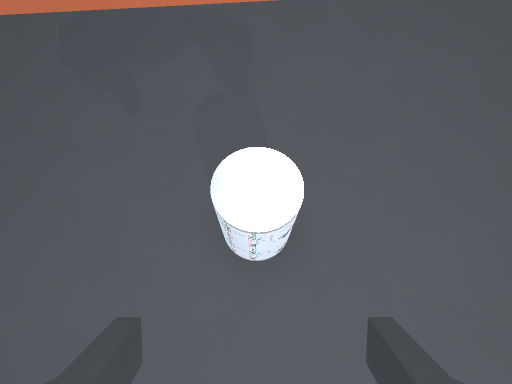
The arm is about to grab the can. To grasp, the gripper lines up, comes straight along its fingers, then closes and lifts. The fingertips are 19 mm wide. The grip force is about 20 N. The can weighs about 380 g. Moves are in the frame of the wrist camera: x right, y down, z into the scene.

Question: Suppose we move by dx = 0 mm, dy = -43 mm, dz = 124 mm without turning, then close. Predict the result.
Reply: It's held firmly, and lifts cleanly.

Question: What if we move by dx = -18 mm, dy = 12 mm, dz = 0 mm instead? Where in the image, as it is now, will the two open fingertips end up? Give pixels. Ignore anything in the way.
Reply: (93, 371) and (318, 371)

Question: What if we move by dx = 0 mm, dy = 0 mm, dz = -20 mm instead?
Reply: (117, 372) and (390, 372)

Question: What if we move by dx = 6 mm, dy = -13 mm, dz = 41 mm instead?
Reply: (184, 275) and (349, 276)

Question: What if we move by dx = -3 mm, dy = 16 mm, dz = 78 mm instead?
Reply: (184, 305) and (317, 305)

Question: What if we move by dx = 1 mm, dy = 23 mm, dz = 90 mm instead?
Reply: (194, 308) and (320, 308)

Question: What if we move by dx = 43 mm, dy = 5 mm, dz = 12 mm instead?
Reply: (256, 339) and (459, 339)

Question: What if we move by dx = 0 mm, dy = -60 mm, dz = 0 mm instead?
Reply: (141, 182) and (366, 182)
